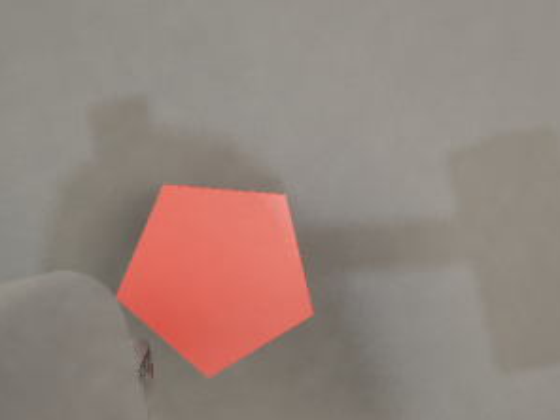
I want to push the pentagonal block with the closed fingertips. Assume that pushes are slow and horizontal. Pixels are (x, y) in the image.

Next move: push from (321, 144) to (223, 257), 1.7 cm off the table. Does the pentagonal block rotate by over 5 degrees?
No.
